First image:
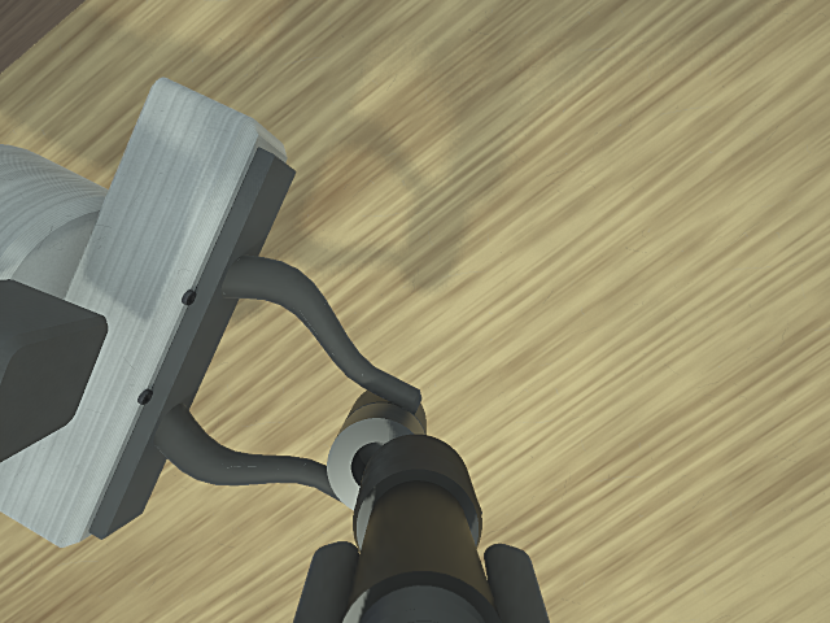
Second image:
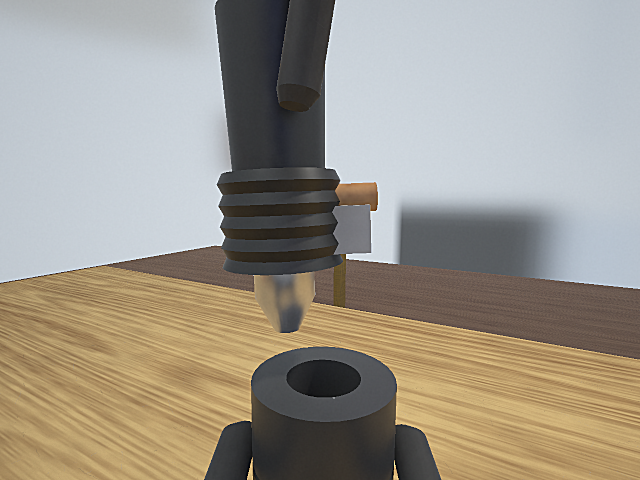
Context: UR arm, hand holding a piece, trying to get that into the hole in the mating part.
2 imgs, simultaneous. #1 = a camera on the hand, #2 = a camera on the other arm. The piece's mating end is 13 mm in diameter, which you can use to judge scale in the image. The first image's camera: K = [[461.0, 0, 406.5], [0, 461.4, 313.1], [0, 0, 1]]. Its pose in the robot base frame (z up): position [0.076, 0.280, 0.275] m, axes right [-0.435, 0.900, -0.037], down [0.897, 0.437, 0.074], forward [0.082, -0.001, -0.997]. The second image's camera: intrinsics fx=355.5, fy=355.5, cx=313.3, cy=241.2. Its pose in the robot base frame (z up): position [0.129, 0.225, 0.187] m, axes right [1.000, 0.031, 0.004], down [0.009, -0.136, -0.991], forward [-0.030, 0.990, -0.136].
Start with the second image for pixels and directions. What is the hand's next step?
Tilt the piece's tail end 3° right, pivoting on its tip. Shift the piece 7.6 mm right and 8.4 mm closer to the camera. Then guide it straight in.
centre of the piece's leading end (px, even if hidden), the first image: (415, 465)
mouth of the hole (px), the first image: (377, 467)
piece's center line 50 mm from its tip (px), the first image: (419, 583)
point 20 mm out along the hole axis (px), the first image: (369, 502)
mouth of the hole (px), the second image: (323, 376)
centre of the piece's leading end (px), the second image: (287, 328)
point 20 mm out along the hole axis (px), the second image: (324, 278)
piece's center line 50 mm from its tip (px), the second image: (274, 89)
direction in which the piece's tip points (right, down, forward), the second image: [0.04, 0.99, 0.12]
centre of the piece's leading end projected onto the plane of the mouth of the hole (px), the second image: (287, 357)
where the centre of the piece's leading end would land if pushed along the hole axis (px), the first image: (415, 455)
